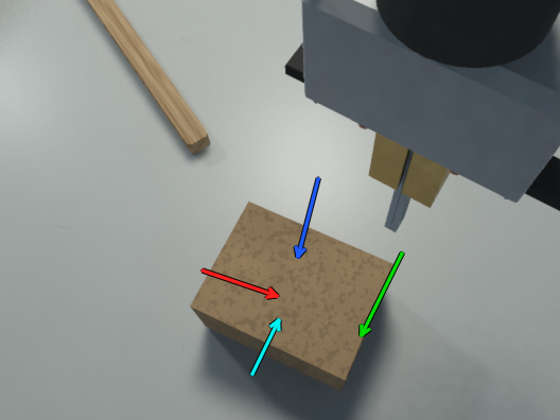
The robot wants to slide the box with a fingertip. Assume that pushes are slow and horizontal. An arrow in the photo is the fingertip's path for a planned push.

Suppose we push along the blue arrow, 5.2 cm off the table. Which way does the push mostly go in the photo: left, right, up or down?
down

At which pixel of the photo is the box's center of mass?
[295, 296]

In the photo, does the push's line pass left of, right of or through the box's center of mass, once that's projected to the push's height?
Through it

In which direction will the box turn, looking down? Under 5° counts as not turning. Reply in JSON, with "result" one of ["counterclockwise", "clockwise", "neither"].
{"result": "neither"}
